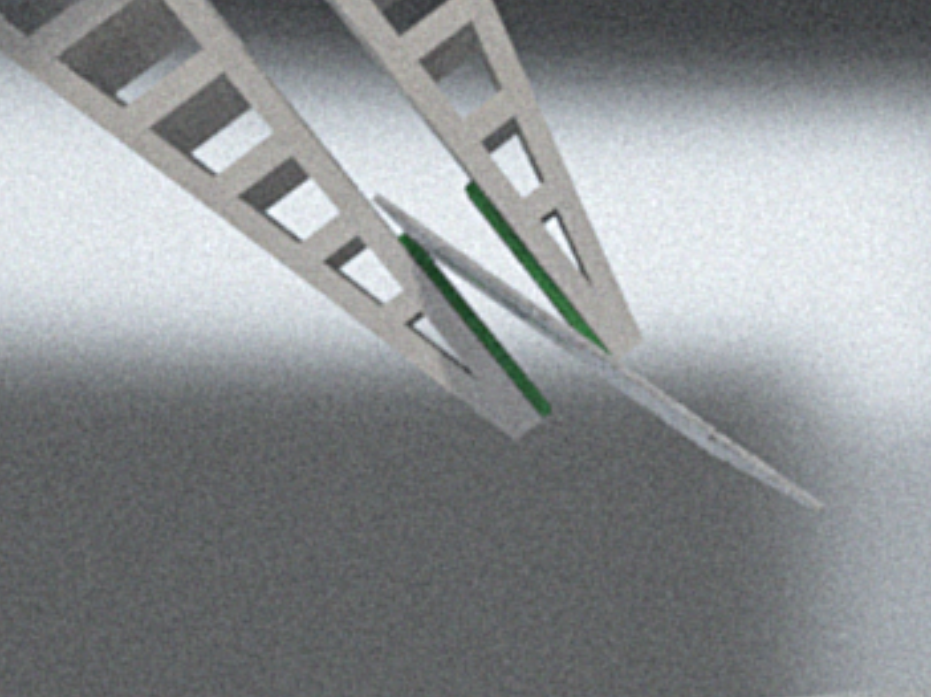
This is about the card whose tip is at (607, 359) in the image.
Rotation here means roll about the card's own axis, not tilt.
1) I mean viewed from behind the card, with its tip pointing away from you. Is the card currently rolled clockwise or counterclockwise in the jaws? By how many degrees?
17 degrees clockwise
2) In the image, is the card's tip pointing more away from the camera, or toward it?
Toward
